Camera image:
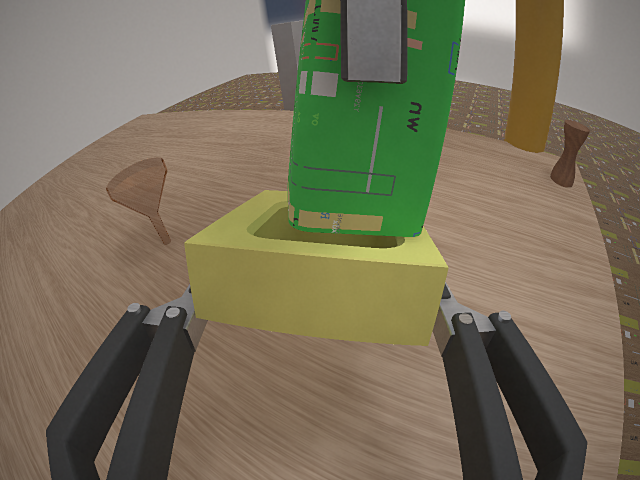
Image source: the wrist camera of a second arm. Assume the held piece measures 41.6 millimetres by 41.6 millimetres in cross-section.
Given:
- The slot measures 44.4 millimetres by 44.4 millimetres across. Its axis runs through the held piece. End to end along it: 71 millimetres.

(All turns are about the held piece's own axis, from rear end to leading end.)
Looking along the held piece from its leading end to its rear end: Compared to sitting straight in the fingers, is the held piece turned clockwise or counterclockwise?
Clockwise
